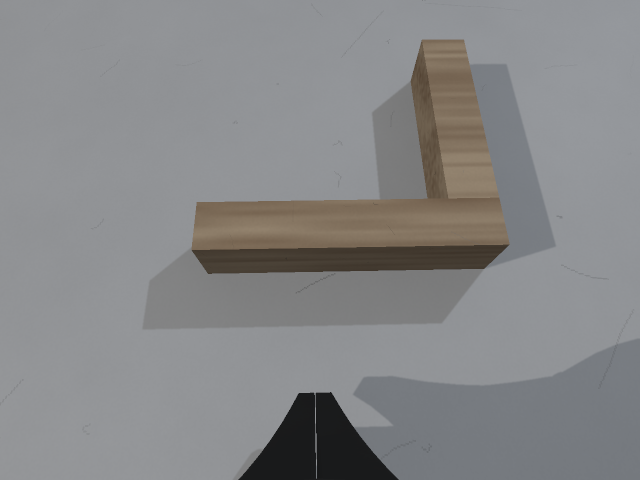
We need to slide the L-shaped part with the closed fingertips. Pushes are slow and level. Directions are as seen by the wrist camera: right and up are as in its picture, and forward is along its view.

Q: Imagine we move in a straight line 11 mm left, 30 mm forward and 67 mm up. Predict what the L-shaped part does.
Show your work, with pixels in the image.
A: The push goes from (315, 399) to (283, 163).
In the image, it goes mostly up.
The center of mass is at (393, 189). Projected to the push's height, it's at (394, 183).
The push's line passes left of the center of mass.
Pushing up, left of the center of mass, turns it clockwise.
Answer: It slides, and turns clockwise by about 30° (seen from above).

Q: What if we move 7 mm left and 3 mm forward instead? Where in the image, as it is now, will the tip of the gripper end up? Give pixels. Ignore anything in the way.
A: (290, 395)
